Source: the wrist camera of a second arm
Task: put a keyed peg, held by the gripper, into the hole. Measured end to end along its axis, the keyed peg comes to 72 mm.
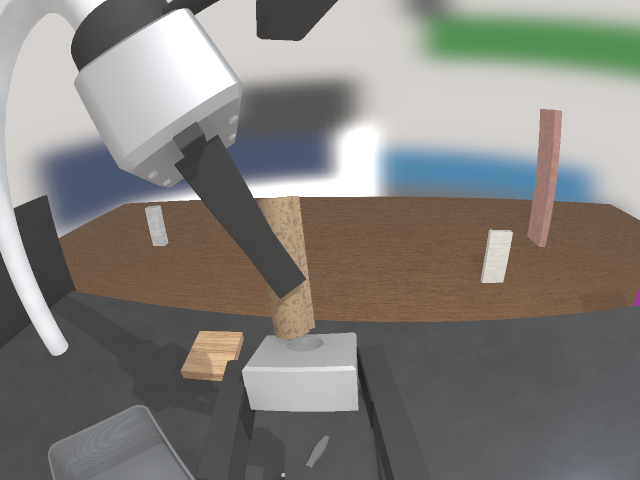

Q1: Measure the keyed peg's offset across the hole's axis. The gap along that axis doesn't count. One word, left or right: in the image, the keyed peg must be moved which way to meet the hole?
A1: right

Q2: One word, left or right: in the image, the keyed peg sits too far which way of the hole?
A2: left

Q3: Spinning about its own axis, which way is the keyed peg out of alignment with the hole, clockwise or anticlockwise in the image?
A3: It's out anticlockwise.

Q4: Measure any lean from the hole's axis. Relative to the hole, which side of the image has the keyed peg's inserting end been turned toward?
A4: Right

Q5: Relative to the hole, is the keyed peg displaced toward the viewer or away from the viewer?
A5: Away from the viewer

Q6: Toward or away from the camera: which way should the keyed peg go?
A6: Toward the camera

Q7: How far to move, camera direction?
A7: 8.7 mm toward the camera.
